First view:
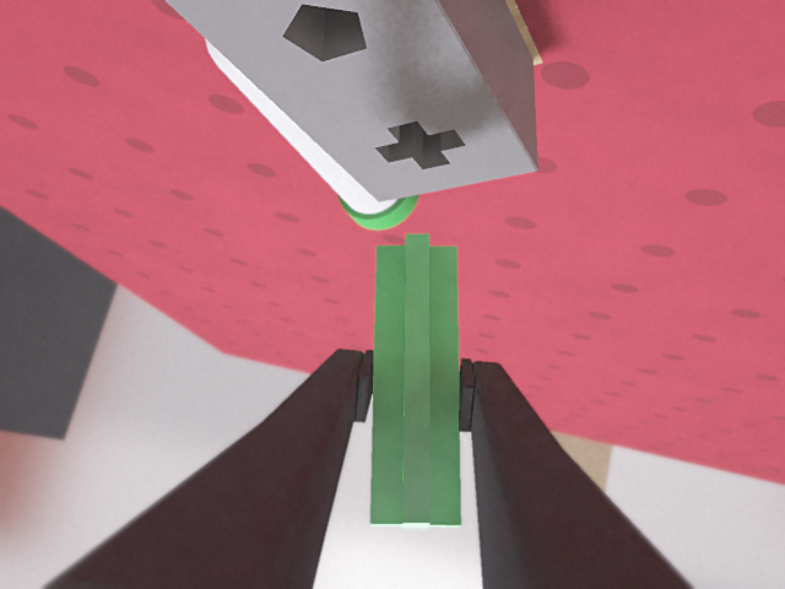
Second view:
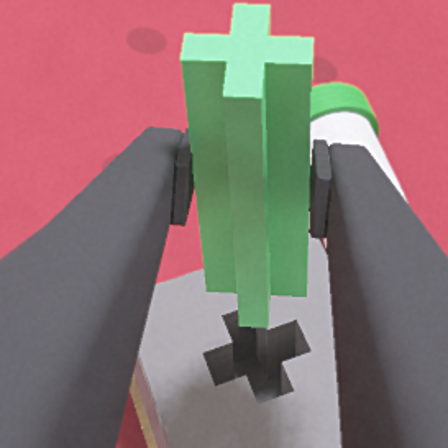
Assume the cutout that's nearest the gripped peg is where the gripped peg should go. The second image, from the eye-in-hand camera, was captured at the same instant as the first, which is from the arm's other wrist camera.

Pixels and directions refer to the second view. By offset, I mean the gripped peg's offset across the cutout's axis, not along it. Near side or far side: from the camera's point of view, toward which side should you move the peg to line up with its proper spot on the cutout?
Far side
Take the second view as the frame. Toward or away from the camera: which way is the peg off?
Toward the camera
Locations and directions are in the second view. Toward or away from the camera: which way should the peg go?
Away from the camera
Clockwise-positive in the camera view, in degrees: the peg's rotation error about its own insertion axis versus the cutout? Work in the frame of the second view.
25.5°
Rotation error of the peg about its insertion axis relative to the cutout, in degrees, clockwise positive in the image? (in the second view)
+25.5
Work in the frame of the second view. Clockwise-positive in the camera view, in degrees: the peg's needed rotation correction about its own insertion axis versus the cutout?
-25.5°
